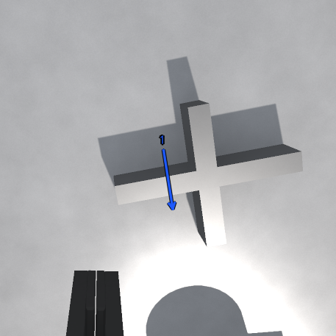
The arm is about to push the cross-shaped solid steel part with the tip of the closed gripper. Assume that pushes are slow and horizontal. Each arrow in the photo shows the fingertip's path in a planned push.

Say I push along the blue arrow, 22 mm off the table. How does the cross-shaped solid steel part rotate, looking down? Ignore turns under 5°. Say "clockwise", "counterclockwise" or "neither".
counterclockwise
